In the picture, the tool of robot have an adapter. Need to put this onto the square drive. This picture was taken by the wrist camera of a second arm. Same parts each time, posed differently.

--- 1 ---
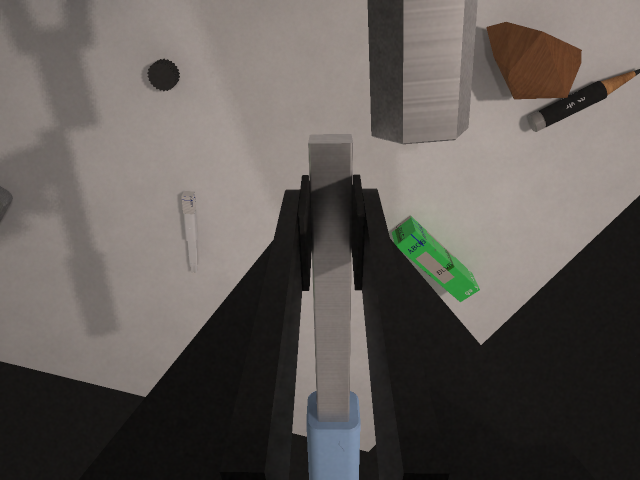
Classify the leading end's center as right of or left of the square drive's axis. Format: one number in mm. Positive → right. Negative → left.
18.8
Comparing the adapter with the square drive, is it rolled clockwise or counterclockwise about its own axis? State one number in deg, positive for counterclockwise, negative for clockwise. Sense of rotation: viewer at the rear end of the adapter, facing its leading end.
1
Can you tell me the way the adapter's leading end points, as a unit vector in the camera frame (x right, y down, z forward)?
[0.08, 0.90, 0.44]

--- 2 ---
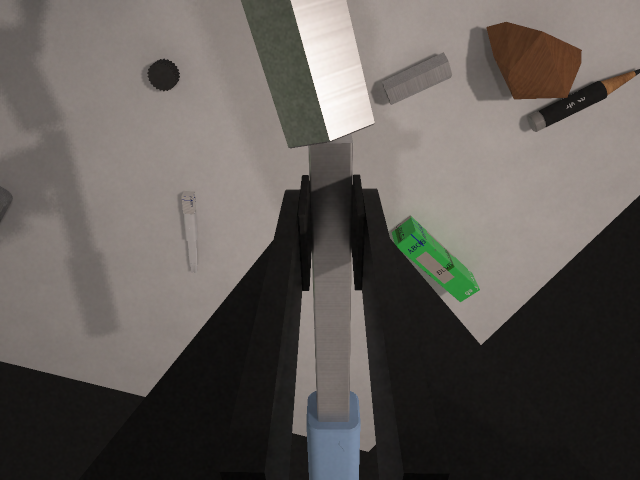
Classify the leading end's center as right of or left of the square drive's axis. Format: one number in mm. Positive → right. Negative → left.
0.3
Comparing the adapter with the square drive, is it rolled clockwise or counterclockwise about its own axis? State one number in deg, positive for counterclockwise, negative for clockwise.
28
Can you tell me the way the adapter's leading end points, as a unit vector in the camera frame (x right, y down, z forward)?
[0.28, 0.87, 0.40]

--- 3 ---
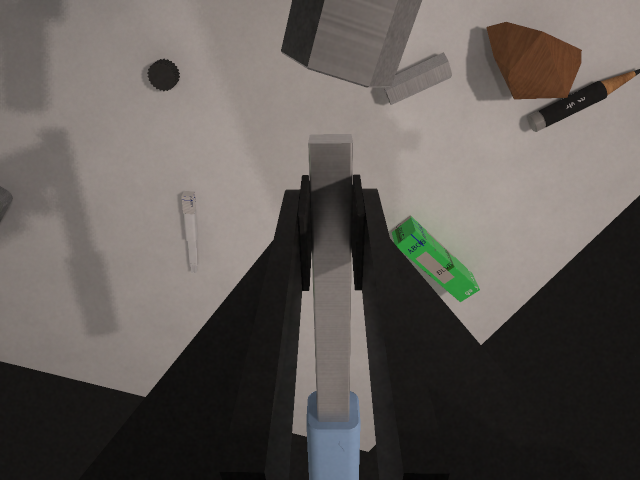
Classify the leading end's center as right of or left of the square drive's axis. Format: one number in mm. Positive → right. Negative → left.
1.3
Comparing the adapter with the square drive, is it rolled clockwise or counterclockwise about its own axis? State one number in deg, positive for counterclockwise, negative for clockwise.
1
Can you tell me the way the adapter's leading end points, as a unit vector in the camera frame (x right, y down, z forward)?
[-0.28, 0.83, 0.48]
